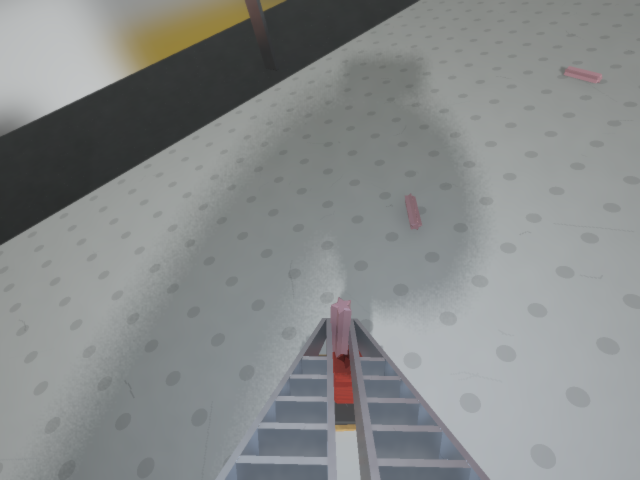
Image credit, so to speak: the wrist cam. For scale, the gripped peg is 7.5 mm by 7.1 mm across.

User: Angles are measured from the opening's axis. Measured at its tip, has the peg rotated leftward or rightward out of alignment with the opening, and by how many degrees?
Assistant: Leftward, 5°
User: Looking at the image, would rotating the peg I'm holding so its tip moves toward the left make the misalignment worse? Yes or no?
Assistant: Yes
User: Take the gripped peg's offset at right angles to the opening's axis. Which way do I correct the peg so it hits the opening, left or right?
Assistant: right
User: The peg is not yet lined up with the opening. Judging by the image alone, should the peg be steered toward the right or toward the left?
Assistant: Toward the right
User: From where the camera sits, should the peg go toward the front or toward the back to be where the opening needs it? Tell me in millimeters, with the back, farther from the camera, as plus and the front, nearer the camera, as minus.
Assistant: -2.1 mm
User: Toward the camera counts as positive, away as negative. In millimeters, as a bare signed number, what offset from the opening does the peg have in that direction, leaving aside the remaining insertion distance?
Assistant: -2.1
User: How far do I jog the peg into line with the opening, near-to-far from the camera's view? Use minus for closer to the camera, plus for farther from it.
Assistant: -2.1 mm
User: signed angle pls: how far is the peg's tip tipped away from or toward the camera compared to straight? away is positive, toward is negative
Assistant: -3°
